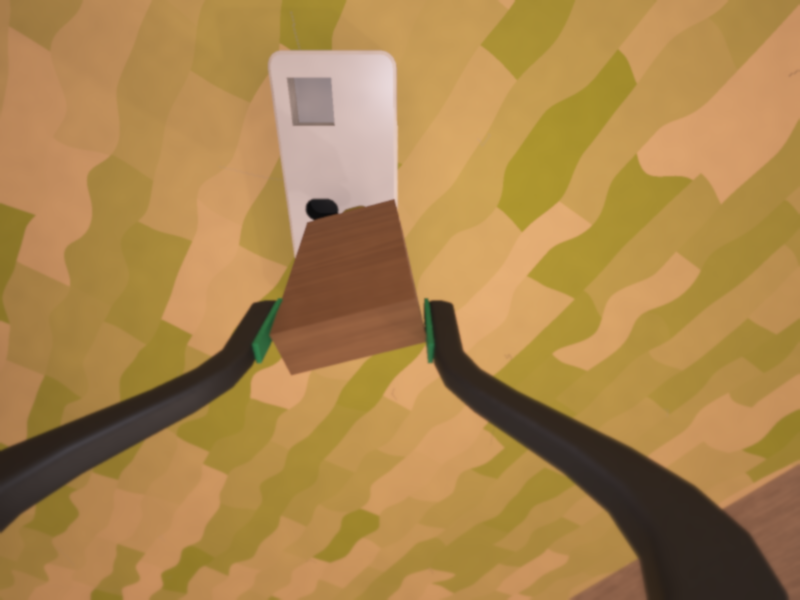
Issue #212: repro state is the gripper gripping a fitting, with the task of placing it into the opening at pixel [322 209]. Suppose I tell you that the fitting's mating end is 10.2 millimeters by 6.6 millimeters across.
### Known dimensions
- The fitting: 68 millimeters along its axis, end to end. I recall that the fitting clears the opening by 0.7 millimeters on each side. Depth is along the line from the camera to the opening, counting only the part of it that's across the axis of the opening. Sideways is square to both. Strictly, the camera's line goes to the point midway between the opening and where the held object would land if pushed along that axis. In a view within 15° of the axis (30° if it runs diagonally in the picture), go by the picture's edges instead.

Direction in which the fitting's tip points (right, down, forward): [-0.08, -0.52, 0.85]
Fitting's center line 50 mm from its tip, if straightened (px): (333, 283)
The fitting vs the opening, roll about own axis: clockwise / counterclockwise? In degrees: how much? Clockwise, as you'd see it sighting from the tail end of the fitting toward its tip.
Counterclockwise, 14°
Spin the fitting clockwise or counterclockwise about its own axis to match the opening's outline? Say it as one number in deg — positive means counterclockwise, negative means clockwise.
-14
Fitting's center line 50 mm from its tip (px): (352, 291)
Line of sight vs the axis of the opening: 20°
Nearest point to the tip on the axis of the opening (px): (319, 214)
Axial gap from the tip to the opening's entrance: 5.4 mm
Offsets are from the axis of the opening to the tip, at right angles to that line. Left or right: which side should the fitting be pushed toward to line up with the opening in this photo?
left
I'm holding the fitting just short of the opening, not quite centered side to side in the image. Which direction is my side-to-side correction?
Leftward.
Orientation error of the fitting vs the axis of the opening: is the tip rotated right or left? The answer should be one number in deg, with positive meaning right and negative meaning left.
-5
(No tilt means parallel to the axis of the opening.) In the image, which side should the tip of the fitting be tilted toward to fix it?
Right
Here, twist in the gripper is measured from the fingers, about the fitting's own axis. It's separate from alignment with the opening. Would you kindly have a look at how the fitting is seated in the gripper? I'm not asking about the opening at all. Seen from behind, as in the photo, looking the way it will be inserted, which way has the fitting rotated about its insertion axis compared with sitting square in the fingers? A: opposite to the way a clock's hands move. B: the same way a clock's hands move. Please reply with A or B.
A
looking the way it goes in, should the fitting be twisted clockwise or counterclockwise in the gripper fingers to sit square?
clockwise
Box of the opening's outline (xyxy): [305, 198, 338, 221]
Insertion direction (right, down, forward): [0.00, -0.49, 0.87]
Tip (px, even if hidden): (356, 215)
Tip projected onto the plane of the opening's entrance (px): (357, 211)
